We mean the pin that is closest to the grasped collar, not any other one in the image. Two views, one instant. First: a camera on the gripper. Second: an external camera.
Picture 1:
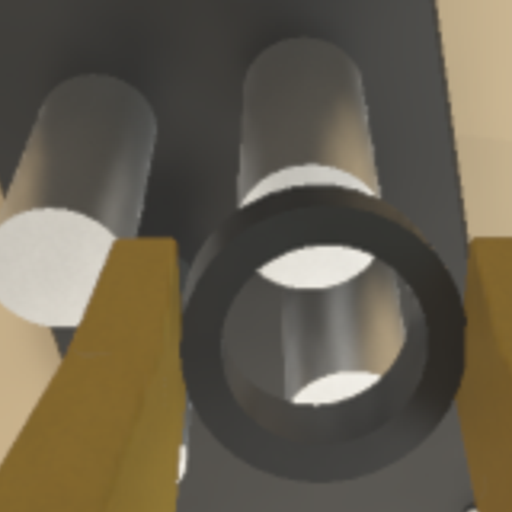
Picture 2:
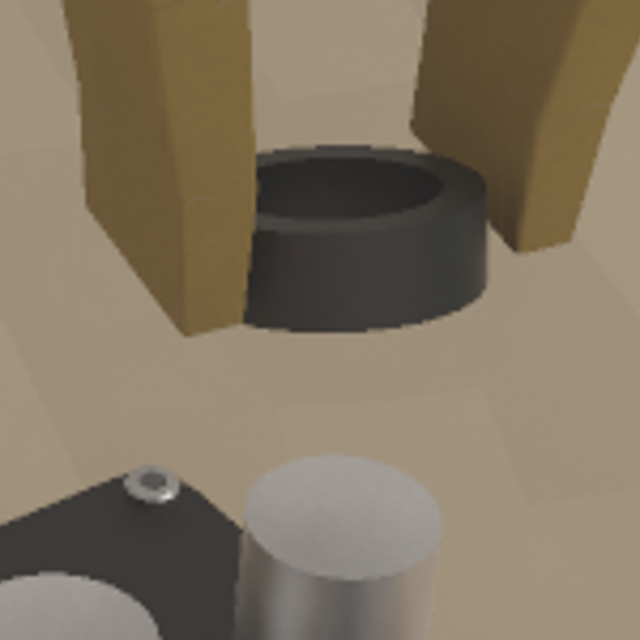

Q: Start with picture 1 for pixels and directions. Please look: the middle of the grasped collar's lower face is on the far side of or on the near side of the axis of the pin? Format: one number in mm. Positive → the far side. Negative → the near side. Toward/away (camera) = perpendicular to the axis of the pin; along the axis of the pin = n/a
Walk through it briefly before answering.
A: Picture 1: leading end at [315, 313], pin at [310, 228]
Picture 2: leading end at [335, 286], pin at [343, 516]
Let g be the gap along the axis, d the offset away from picture 1's camera, and s the offset to the right in picture 1
s ≈ 0.1 mm
In picture 1 it looks 9.0 mm out along the axis: 0.56 g + 0.83 d = 9.0
In picture 2 it looks 21.4 mm out along the axis: 0.78 g - 0.51 d + 0.36 s = 21.4
Solving: g = 23.9 mm, d = -5.3 mm
Answer: -5.3
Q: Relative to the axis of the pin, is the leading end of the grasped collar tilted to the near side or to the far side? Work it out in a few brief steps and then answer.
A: Leading end at [315, 313]
10 mm back along its center line: [325, 348]
If it were straight, that would be at [318, 377]
The difference has a component of 25.0 px to the near side
At about 7.89 px/mm, that's 25.0 / 7.89 = 3.2 mm
Its back end leans asin(3.2 / 10) = 19° that way, so its leading end points to the far side
Answer: Far side
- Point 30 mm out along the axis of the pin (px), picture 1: [318, 390]
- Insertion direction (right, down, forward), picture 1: [0.00, -0.46, 0.89]
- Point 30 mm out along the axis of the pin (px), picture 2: [369, 263]
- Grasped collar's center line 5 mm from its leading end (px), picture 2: [334, 235]
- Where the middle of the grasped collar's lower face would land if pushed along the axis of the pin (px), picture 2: [315, 485]
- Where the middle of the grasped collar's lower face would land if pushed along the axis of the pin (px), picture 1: [309, 194]
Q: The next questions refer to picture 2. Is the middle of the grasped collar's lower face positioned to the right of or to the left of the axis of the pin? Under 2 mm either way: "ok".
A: Left
